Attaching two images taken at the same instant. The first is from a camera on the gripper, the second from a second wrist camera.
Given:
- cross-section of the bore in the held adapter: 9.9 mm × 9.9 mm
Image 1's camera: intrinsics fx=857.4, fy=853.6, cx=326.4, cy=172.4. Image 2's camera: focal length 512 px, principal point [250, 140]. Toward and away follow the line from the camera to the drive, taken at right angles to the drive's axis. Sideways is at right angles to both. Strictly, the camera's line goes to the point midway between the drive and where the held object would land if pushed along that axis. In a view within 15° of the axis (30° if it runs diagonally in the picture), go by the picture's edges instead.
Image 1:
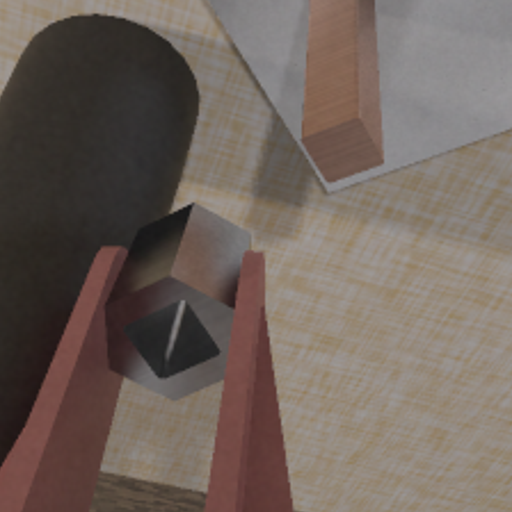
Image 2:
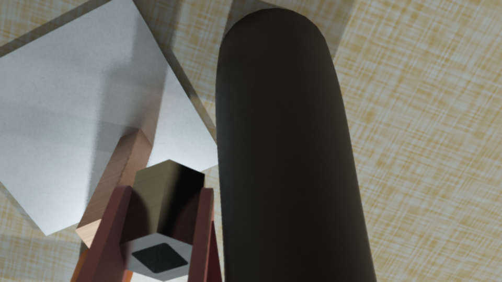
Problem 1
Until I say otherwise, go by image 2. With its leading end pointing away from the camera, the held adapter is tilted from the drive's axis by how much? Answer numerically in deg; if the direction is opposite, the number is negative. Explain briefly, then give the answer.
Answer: Leading end at [172, 184]
20 mm back along its center line: [161, 249]
If it were straight, that would be at [160, 232]
The difference has a component of 17.9 px away from the camera
At about 3.42 px/mm, that's 17.9 / 3.42 = 5.2 mm
Its rear end leans asin(5.2 / 20) = 15° that way, so its leading end points towards the camera
Answer: -15
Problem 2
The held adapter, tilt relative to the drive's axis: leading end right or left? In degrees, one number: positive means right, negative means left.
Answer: -5
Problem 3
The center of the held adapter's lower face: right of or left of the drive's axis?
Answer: right
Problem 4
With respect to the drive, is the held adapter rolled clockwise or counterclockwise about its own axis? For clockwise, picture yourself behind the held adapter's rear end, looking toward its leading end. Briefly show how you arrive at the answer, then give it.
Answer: Across its leading end, its midline runs from [142, 195] to [203, 173]
Matched to the drive, that would run from [142, 194] to [203, 174]
So it's rolled about 2° counterclockwise
Answer: counterclockwise
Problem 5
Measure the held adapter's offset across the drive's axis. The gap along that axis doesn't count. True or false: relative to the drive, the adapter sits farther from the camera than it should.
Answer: False
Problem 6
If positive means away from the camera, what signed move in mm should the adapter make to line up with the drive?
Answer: +26.4 mm
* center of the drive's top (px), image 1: [342, 151]
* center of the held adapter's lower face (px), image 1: [195, 258]
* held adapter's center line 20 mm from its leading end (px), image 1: [175, 329]
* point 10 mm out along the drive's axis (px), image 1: [342, 195]
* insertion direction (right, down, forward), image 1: [0.02, -0.63, 0.77]
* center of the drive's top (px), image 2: [97, 236]
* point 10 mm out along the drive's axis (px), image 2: [88, 259]
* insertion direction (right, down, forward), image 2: [0.00, -0.47, 0.88]
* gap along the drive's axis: 3.1 mm
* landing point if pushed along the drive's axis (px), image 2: [173, 178]
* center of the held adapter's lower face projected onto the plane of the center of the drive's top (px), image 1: [198, 245]
